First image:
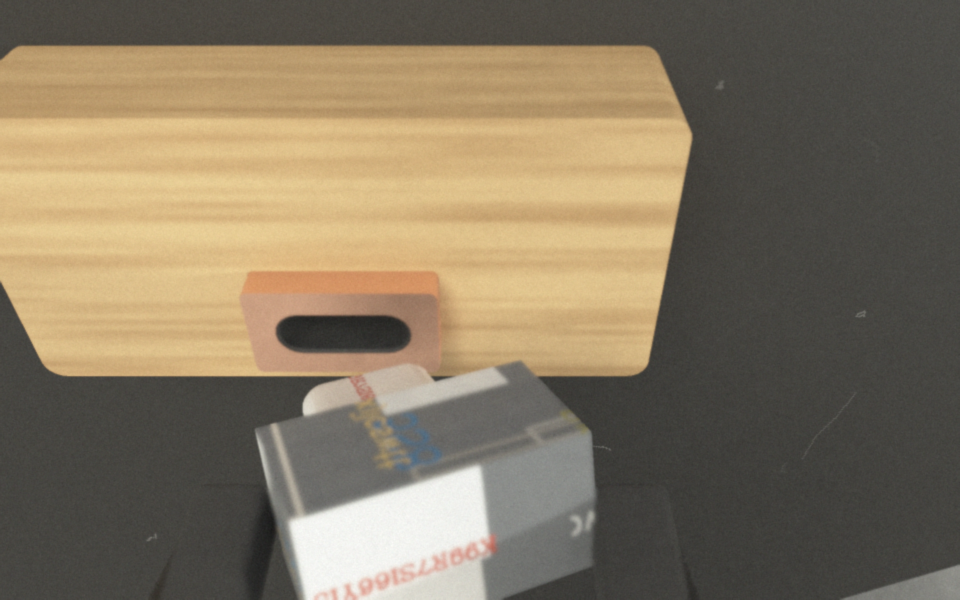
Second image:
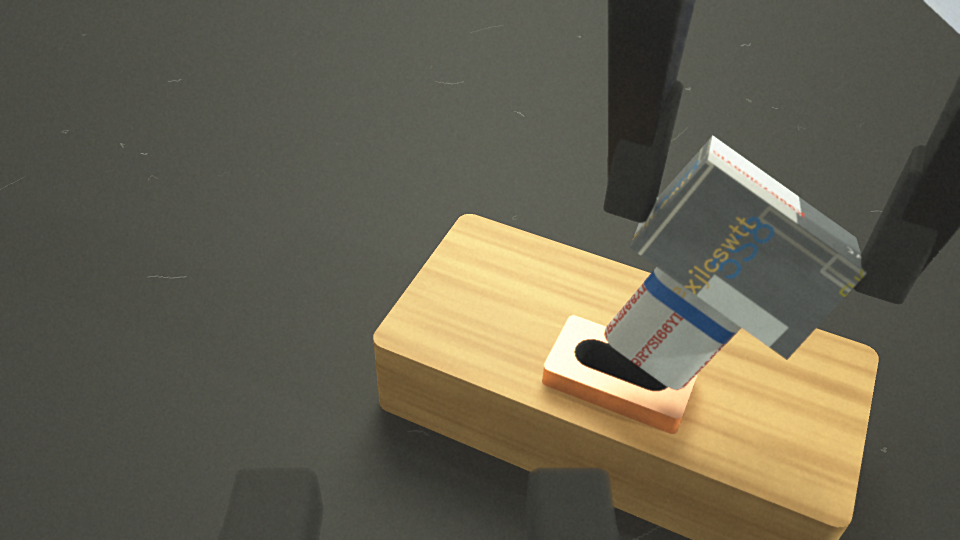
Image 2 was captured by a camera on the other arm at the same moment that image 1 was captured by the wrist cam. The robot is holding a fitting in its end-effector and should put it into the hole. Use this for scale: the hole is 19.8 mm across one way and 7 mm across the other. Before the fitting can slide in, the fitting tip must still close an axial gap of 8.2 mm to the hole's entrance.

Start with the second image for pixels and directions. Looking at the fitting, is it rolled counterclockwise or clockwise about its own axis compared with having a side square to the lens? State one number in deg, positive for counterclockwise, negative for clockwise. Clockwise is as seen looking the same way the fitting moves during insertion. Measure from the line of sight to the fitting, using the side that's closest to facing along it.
13
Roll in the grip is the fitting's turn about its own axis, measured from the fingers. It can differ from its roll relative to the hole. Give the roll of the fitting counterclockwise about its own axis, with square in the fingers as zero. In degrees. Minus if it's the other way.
6
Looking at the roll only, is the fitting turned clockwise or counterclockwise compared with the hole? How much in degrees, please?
counterclockwise, 2°
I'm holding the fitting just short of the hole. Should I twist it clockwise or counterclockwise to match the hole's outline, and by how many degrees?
Clockwise, 2 degrees.
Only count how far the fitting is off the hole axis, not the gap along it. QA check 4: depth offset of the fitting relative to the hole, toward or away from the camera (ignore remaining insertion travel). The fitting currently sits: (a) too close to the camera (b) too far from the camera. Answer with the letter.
a
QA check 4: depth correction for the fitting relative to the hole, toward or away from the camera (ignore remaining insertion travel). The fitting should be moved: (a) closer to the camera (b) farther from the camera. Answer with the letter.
b
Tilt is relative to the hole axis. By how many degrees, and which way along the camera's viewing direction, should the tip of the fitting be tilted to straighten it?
20° away from the camera
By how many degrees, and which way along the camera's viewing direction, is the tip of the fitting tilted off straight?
20° toward the camera
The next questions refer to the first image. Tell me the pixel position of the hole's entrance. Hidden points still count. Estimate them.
(343, 334)
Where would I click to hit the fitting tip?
(366, 392)
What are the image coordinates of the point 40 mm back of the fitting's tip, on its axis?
(456, 540)
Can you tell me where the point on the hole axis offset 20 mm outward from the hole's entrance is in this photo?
(323, 436)
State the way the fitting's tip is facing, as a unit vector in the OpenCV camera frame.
[-0.36, -0.28, 0.89]
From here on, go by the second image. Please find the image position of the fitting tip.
(642, 360)
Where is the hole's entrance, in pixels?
(622, 364)
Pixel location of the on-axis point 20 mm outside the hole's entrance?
(638, 298)
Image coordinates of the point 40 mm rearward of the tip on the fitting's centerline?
(782, 204)
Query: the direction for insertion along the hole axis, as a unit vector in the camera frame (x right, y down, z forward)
[-0.02, 0.70, 0.71]
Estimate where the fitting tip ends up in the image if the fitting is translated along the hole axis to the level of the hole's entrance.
(635, 385)
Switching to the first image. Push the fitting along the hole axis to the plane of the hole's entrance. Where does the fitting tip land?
(371, 353)
